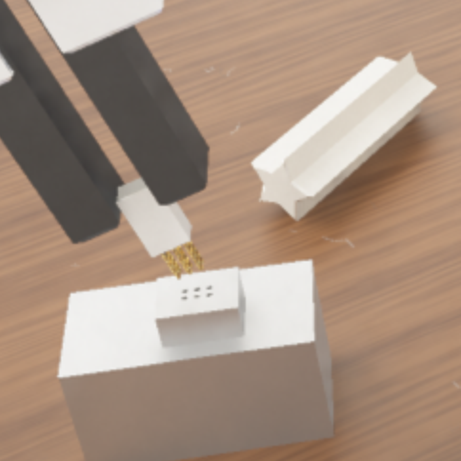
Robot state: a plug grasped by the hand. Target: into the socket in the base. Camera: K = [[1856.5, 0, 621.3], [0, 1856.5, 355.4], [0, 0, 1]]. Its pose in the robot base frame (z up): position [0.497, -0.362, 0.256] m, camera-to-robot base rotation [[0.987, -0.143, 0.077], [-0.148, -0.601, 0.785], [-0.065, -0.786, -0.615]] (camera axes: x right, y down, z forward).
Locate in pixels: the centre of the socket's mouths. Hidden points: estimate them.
[197, 292]
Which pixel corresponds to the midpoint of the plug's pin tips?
[190, 270]
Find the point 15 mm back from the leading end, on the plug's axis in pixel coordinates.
[154, 213]
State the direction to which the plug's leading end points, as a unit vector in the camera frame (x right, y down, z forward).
[0.36, 0.74, 0.57]
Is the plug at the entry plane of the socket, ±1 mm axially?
no
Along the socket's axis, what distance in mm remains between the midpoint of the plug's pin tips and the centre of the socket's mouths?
6.2 mm
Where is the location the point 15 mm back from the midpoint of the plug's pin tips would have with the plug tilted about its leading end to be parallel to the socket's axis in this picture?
[175, 209]
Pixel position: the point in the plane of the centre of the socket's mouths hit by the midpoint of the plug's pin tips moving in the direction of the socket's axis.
[197, 294]
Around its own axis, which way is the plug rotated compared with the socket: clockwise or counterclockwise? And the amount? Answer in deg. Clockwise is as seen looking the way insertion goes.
Can't tell exactly from this view: somewhere between 7° clockwise and 21° counterclockwise. I'd look again from closer, or from another side.
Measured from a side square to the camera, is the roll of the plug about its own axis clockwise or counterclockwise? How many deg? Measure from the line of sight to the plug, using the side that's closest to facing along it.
Unclear from this view: somewhere between 41° clockwise and 14° clockwise. A closer look or another angle would help.
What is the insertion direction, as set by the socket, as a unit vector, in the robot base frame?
[0.00, 0.00, -1.00]
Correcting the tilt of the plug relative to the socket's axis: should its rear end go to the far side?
no
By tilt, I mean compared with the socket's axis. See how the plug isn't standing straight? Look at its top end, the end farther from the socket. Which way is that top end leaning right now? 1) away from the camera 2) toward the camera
1
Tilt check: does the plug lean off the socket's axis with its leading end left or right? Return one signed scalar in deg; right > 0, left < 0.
17
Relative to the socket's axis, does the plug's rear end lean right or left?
left
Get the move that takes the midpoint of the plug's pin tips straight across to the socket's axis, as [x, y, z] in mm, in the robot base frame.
[0.0, 0.7, 0.0]
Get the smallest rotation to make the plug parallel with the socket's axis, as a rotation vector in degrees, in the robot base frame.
[3, 17, 0]
